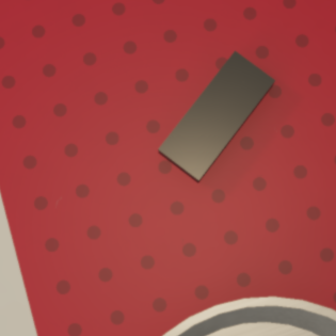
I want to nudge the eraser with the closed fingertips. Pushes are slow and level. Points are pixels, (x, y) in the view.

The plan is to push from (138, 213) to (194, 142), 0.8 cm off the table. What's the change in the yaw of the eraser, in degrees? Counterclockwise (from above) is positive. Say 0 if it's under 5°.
0
